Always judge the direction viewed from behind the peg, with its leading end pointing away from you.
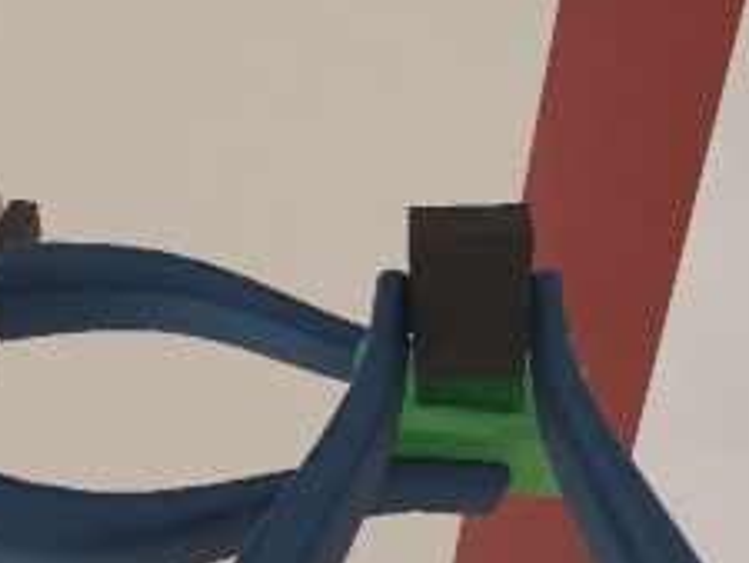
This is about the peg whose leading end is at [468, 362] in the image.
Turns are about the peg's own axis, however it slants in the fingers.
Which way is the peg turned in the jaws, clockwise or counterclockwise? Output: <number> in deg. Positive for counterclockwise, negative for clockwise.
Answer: 4
